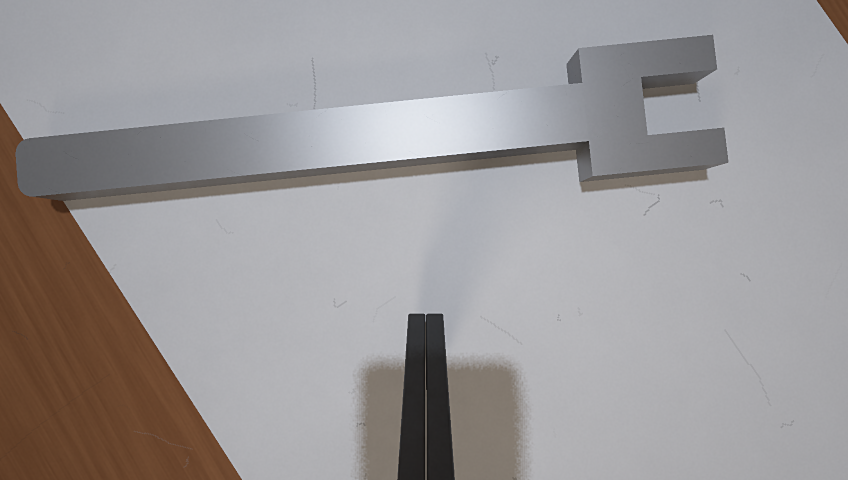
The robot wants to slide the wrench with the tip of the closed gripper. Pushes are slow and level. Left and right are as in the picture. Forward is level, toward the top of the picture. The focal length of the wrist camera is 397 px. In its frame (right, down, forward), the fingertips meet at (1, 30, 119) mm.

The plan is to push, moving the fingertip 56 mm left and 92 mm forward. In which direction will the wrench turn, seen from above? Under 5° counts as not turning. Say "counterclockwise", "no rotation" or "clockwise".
clockwise
